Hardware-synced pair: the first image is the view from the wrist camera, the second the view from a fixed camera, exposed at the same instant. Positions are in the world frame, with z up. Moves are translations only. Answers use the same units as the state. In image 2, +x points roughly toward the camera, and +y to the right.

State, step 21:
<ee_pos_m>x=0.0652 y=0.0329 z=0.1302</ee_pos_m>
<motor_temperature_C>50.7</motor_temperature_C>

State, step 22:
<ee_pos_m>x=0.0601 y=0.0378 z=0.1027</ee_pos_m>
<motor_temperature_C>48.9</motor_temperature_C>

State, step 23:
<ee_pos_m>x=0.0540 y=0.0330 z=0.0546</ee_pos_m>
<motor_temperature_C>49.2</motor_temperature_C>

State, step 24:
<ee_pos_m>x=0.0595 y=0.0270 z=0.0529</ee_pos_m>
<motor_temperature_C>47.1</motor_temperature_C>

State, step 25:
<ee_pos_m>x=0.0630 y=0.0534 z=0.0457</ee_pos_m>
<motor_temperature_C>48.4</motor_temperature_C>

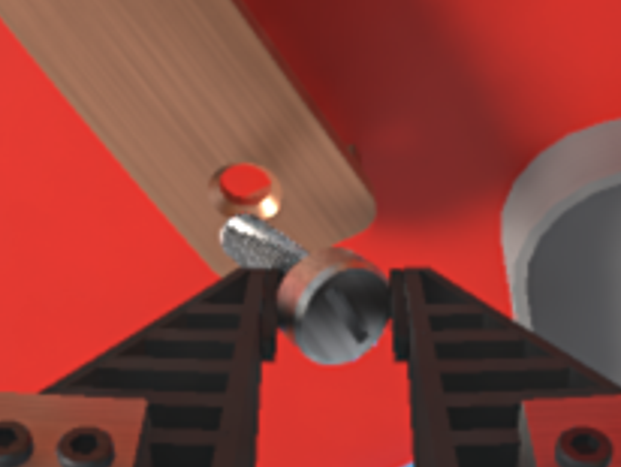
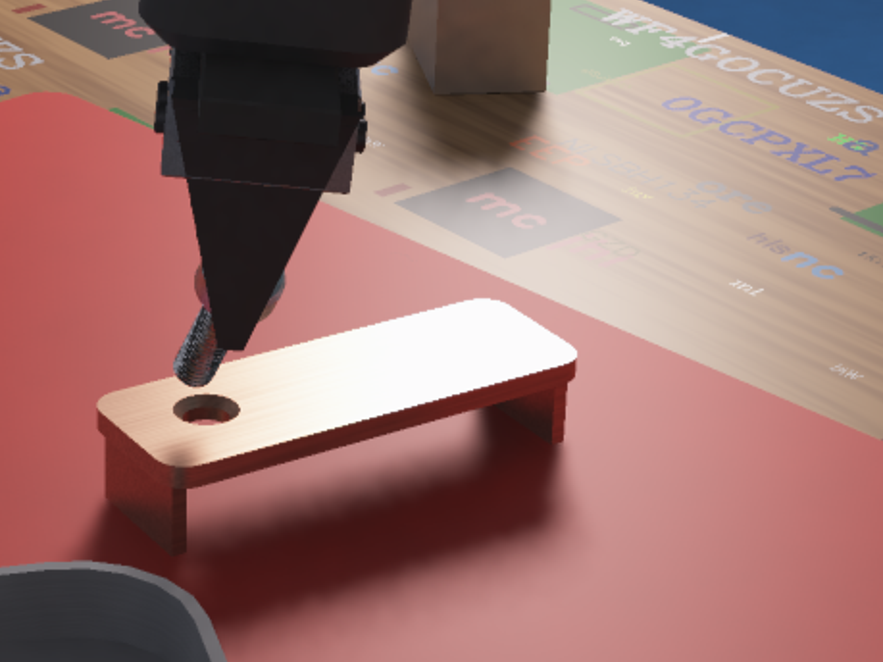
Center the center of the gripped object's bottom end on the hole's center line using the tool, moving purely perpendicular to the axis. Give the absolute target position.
x=0.0628 y=0.0559 z=0.0457

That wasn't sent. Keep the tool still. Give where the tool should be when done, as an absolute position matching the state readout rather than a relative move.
x=0.0630 y=0.0534 z=0.0457
